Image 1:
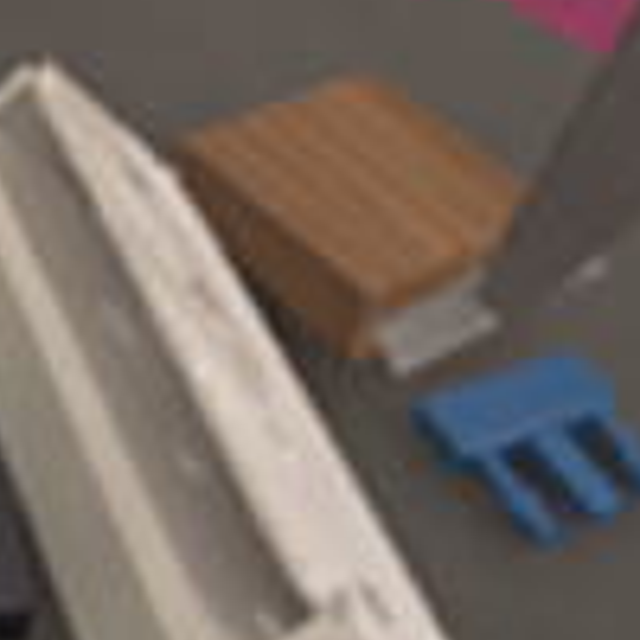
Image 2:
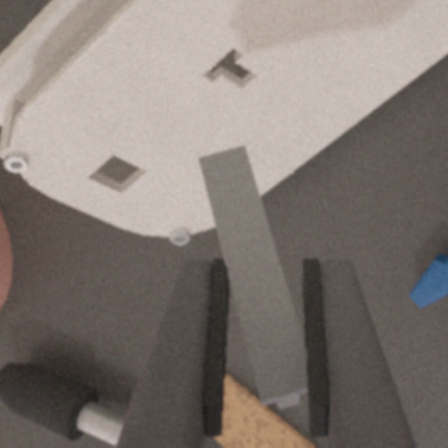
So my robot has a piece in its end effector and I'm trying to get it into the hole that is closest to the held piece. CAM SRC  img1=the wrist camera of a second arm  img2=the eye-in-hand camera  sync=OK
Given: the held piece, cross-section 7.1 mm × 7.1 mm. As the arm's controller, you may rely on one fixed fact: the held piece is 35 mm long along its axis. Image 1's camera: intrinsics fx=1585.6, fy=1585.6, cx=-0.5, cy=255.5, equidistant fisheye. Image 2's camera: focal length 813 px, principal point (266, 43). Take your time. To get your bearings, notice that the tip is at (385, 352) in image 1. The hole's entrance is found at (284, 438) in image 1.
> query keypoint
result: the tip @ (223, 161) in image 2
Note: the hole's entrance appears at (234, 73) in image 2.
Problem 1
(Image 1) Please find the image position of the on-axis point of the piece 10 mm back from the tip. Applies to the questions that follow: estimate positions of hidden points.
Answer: (447, 321)
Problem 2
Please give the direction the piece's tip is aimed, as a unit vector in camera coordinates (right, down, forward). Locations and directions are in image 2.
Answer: [-0.27, -0.78, 0.56]
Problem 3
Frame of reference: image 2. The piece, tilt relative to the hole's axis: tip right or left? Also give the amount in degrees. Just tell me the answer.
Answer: Left, 8 deg
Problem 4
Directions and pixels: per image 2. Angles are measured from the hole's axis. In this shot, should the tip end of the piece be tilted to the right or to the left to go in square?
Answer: It should be tilted to the right.
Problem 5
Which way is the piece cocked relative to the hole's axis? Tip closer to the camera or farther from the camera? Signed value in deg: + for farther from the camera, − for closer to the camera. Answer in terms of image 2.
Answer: -14
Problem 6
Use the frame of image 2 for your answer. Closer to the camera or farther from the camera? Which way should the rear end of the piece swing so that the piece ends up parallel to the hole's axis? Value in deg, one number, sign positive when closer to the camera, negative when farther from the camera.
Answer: 14
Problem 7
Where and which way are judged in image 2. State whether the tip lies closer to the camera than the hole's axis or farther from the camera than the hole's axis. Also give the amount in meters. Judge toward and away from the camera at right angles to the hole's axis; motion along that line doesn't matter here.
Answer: Closer, 0.001 m
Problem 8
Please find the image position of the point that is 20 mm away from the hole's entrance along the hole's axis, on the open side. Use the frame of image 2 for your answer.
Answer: (247, 162)
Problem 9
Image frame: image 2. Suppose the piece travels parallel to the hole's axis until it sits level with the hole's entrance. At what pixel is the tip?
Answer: (212, 69)
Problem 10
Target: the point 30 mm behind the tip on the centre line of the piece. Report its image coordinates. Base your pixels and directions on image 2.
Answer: (279, 363)
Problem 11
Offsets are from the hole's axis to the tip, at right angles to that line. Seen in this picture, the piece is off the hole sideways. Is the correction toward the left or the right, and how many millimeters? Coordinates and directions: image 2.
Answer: Toward the right, 4 mm
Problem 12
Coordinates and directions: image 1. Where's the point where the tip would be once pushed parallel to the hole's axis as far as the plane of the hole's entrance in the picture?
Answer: (277, 437)
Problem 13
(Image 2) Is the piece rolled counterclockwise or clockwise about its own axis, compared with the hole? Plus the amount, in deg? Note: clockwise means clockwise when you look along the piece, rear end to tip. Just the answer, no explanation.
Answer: Clockwise, 40 deg
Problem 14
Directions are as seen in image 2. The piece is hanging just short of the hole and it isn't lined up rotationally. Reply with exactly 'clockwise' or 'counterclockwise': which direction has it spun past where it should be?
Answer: clockwise
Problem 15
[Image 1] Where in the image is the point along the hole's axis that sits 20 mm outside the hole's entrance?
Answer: (389, 356)
